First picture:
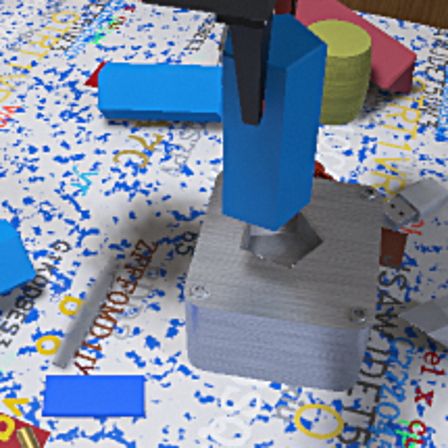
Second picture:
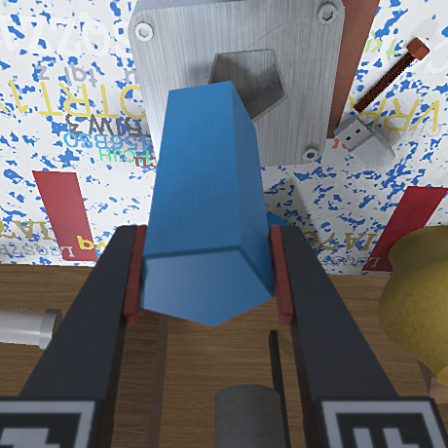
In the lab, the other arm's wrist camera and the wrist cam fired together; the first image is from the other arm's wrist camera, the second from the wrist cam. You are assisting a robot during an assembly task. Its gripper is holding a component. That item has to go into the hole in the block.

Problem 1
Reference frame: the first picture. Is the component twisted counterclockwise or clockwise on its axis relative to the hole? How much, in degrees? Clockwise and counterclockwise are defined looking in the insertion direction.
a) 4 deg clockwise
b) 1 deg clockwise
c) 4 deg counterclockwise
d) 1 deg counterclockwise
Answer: c
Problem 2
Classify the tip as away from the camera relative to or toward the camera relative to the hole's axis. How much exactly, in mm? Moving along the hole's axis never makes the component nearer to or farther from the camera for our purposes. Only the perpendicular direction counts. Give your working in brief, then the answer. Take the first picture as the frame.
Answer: The first picture: tip at [263, 199], hole at [281, 233]
The second picture: tip at [207, 122], hole at [245, 88]
Let g be the gap along the axis, d the offset away from the first picture's camera, and s the offset to the right in the first picture
s ≈ -6.5 mm
In the first picture it looks 9.8 mm out along the axis: 0.68 g + 0.74 d + 0.01 s = 9.8
In the second picture it looks -11.9 mm across the axis (right is positive): 1.0 d = -11.9
Solving: g = 27.5 mm, d = -11.9 mm
Answer: Toward, 11.9 mm
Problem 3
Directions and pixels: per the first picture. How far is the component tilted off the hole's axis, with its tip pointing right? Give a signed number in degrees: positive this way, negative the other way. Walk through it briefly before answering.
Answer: Tip at [263, 199]
50 mm back along its center line: [270, 63]
If it were straight, that would be at [271, 62]
The difference has a component of 0.5 px left
At about 3.87 px/mm, that's 0.5 / 3.87 = 0.1 mm
Its back end leans asin(0.1 / 50) = 0° that way
Answer: 0
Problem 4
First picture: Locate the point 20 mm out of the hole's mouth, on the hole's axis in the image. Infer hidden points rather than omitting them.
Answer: [284, 191]
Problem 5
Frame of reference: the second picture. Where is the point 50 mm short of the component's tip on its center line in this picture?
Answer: [203, 258]
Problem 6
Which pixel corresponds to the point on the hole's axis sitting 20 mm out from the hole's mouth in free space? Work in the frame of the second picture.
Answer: [249, 120]
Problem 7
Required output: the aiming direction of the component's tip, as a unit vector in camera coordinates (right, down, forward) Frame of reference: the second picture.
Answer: [0.01, -0.74, 0.67]
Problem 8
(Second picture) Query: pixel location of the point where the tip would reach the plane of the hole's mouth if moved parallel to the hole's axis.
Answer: [207, 76]
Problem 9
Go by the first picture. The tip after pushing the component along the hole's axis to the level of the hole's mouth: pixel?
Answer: [259, 258]
